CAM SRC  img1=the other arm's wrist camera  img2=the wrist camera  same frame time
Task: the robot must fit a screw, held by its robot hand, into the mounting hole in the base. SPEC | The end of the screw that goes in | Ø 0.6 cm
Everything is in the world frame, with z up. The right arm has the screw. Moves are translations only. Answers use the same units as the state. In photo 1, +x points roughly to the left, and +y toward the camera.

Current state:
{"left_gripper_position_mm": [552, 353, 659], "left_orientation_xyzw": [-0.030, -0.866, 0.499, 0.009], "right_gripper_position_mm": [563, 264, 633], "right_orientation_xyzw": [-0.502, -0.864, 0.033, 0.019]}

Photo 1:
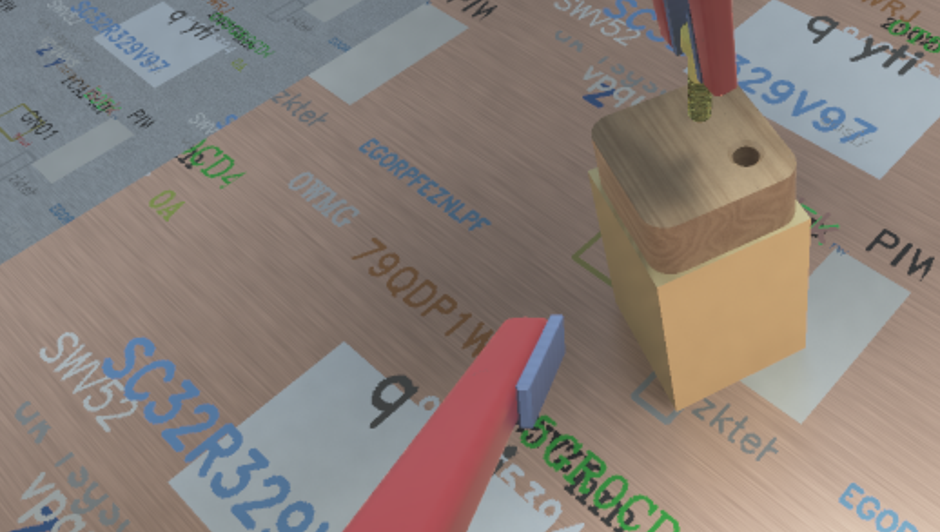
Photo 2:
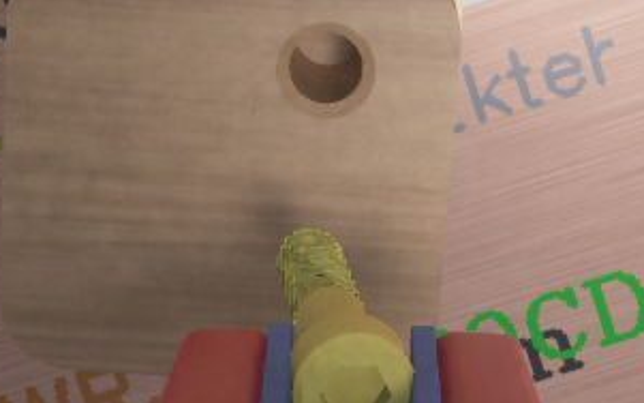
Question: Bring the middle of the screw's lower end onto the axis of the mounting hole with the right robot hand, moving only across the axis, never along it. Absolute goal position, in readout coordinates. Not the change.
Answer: [552, 259, 633]
